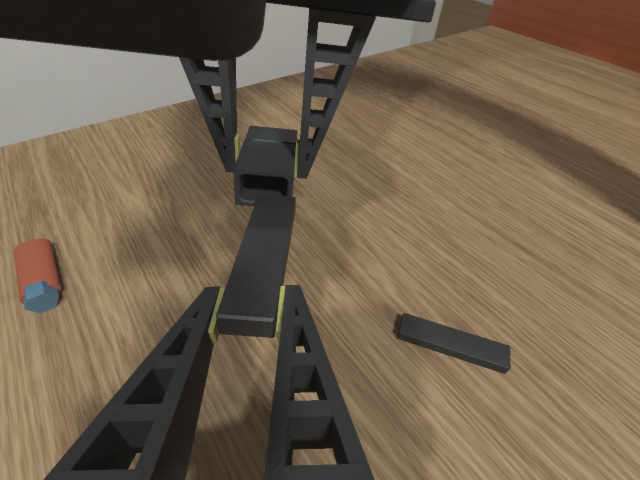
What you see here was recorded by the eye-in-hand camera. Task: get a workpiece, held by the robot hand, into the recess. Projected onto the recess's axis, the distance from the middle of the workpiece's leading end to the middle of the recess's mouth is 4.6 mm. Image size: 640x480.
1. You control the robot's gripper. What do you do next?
Tilt the workpiece's back end 3° right, pivoting on its tip. Move the workpiece 6.2 mm left and 1.9 mm towards the camera. Then push it straight in.
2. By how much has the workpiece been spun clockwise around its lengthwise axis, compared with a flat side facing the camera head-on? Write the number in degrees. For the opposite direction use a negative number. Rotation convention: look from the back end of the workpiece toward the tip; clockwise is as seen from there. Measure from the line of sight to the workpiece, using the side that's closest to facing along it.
-12
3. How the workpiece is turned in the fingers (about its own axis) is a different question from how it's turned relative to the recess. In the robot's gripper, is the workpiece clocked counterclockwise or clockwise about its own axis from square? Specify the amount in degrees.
5° clockwise
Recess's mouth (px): [263, 190]
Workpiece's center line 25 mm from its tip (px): [267, 240]
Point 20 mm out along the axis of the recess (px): [257, 218]
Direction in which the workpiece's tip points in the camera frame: [0.03, -0.59, 0.80]
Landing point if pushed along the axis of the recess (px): [278, 197]
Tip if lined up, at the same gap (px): [262, 196]
